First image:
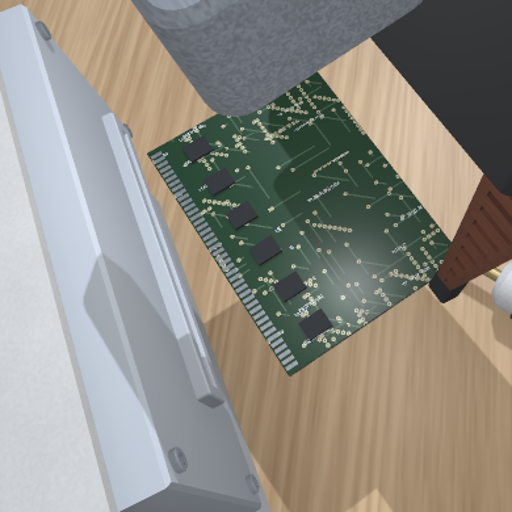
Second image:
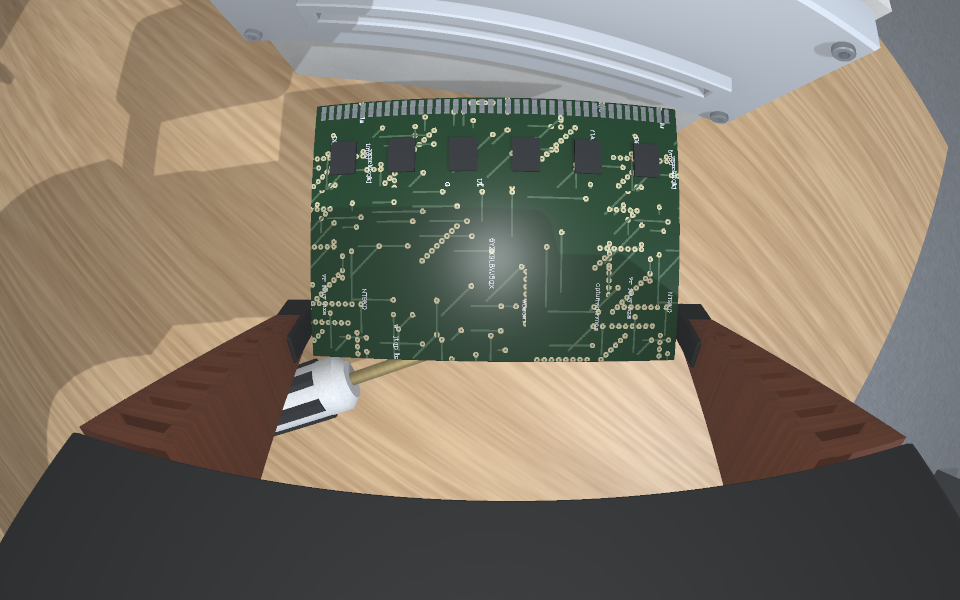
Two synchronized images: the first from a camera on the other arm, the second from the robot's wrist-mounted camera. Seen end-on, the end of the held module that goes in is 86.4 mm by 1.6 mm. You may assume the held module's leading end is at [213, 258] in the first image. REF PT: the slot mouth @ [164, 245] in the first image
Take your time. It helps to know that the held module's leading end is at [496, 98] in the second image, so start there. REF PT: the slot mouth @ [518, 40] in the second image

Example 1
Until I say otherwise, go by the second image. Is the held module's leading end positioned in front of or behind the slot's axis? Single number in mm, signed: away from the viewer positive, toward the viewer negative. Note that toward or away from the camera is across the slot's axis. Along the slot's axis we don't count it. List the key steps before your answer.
The second image: leading end at [496, 98], slot at [518, 40]
The first image: leading end at [213, 258], slot at [164, 245]
Let g be the gap along the axis, d the offset away from the second image's camera, and s the offset to the right in the second image
s ≈ -2.6 mm
In the second image it looks 14.4 mm out along the axis: 0.86 g + 0.51 d + 0.01 s = 14.4
In the first image it looks 9.4 mm across the axis (down is positive): 0.52 d - 0.85 s = 9.4
Solving: g = 8.6 mm, d = 13.8 mm
Final answer: 13.8
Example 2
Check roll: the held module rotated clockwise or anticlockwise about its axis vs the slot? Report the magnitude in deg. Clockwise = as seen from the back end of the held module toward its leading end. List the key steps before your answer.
Across its leading end, its midline runs from [326, 106] to [666, 109]
Matched to the slot, that would run from [321, 101] to [660, 113]
So it's rolled about 5° anticlockwise
Final answer: anticlockwise, 5°
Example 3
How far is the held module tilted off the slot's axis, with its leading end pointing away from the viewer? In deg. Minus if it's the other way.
-2
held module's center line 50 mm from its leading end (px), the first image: [354, 171]
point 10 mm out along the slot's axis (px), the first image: [198, 230]
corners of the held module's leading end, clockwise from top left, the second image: [324, 105], [667, 108], [665, 110], [327, 107]
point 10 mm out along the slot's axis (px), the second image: [511, 81]
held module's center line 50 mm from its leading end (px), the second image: [494, 315]
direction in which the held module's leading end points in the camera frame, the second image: [0.01, -1.00, -0.08]
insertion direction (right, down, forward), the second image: [0.17, -0.99, -0.04]
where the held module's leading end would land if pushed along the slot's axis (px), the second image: [502, 66]
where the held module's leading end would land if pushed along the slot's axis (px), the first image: [186, 271]
